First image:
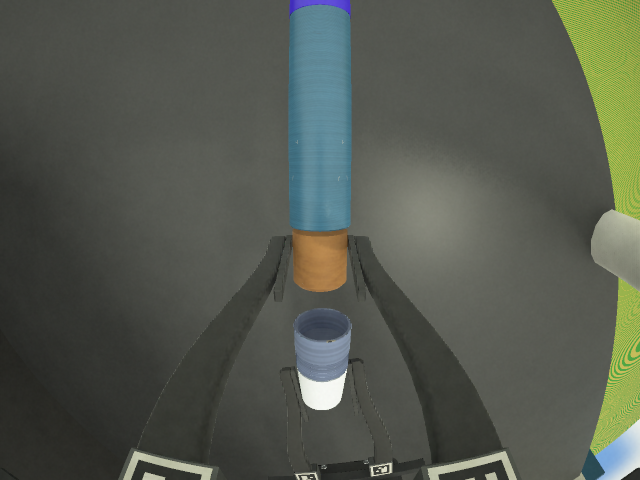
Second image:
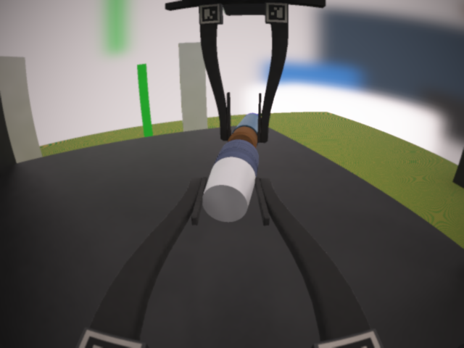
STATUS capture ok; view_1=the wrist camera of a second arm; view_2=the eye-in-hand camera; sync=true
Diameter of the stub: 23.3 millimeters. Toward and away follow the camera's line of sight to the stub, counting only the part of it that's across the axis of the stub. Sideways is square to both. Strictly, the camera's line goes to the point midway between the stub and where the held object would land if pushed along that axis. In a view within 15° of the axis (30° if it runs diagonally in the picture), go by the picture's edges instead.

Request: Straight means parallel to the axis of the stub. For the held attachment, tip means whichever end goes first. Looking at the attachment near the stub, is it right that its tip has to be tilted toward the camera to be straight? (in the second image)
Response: No

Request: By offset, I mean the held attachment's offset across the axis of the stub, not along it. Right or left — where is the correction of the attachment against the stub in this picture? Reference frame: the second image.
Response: Left

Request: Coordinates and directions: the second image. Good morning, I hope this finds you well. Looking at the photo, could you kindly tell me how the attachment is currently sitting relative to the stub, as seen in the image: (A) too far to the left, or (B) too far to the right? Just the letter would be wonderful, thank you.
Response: B

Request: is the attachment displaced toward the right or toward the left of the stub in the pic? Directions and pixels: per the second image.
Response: toward the right

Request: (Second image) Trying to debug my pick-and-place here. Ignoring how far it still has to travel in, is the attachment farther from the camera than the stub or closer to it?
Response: Farther

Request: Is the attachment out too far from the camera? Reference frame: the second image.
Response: Yes

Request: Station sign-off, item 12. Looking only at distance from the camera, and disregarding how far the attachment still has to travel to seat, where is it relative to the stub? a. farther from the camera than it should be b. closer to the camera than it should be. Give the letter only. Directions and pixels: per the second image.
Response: a
